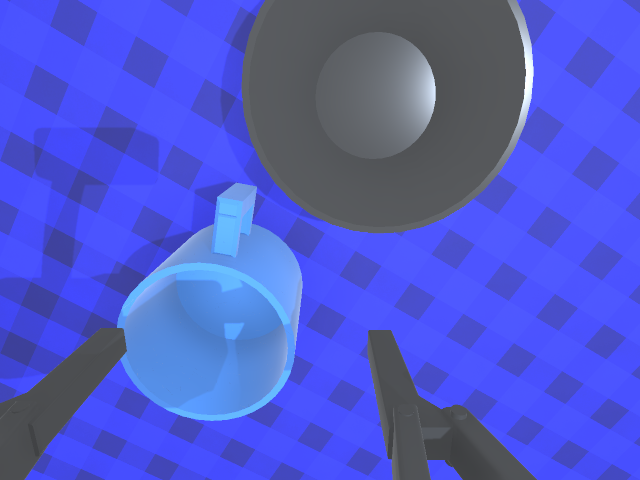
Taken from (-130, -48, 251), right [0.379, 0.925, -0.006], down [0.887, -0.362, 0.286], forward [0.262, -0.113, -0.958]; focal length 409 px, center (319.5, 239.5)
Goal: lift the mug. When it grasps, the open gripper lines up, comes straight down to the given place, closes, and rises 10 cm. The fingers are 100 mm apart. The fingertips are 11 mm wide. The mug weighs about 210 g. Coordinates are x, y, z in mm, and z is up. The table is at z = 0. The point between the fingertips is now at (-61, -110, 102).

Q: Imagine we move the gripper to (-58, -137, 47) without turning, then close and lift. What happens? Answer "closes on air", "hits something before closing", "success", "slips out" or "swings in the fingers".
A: success
